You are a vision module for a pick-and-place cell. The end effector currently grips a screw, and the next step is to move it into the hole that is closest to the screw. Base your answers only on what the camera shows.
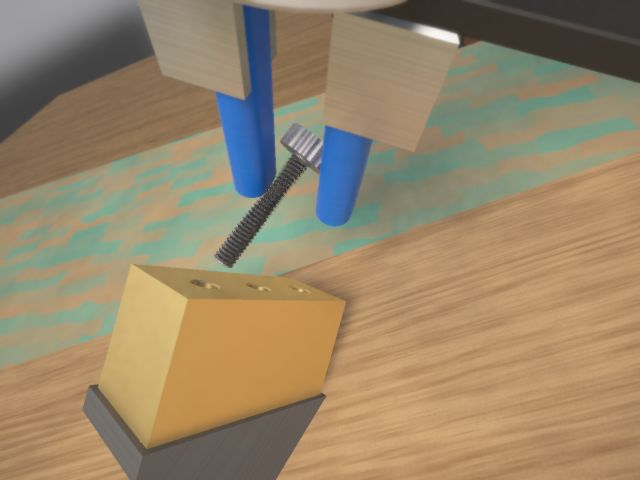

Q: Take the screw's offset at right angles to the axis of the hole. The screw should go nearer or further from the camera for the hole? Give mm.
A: Nearer, 6.8 mm.
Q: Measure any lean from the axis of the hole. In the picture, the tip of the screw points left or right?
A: left
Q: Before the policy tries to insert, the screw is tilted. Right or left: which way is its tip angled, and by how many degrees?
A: Left, 21 degrees
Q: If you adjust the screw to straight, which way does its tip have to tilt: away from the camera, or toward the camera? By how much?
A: Toward the camera, 6 degrees
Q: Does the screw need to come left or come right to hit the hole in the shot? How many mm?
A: Left, 3.5 mm
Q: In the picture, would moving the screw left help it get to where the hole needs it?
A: Yes
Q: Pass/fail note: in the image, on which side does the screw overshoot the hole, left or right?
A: Right
